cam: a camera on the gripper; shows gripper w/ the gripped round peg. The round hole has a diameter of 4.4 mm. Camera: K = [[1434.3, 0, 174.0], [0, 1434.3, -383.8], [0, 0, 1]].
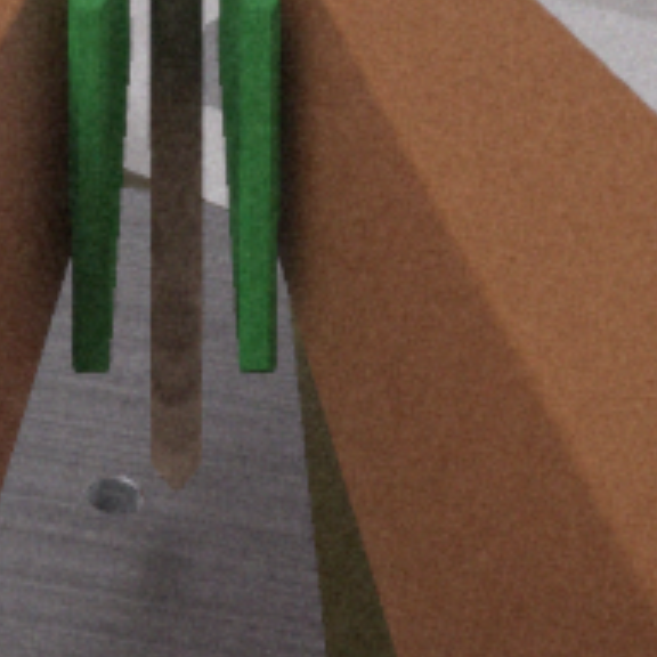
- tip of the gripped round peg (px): [176, 486]
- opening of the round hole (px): [114, 494]
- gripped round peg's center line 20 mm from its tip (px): [176, 247]
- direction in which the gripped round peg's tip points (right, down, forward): [0.00, 0.99, 0.14]
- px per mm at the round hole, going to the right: 12.8
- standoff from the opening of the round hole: 1.8 mm
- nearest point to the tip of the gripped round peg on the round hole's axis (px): [118, 472]
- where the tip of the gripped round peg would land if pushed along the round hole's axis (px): [172, 507]
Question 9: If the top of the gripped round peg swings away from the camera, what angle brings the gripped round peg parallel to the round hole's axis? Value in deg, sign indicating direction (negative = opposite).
6
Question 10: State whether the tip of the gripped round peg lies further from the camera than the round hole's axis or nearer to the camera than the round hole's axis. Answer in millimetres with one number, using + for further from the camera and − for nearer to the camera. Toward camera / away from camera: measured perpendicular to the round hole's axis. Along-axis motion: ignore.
-0.1
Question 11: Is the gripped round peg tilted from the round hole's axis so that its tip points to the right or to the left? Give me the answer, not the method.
right
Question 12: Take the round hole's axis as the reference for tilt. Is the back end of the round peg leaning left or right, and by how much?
Left, 8°
